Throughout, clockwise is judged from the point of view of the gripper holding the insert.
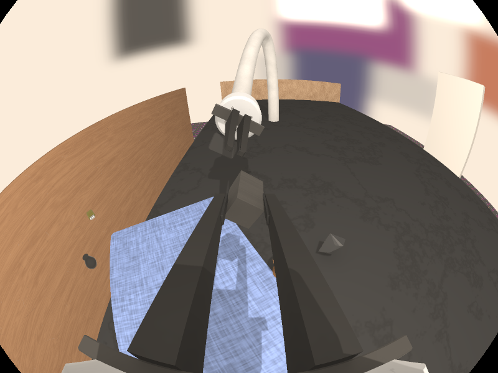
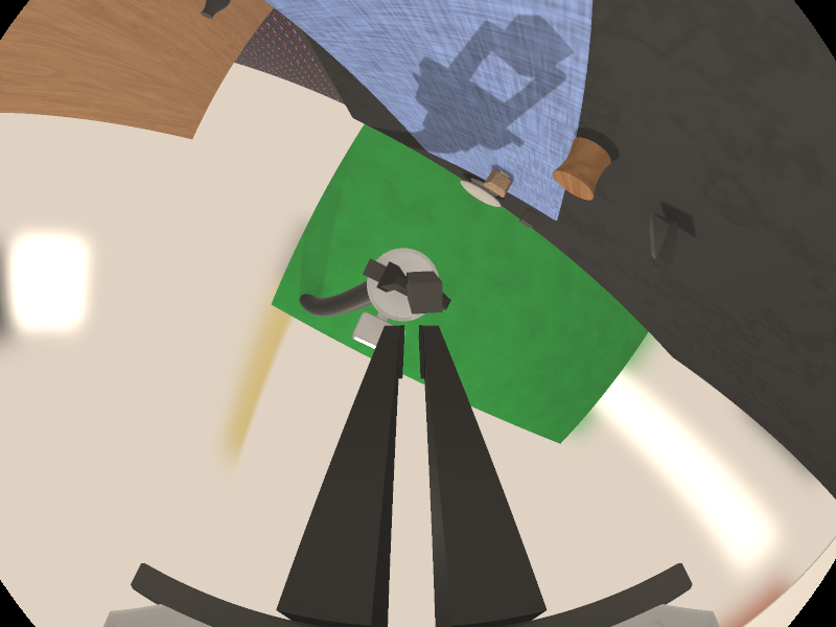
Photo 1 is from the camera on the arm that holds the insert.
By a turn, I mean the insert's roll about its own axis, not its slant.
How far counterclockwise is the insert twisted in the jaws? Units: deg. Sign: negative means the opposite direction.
-30
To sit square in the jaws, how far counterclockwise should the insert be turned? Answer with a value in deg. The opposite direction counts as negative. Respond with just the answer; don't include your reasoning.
+30
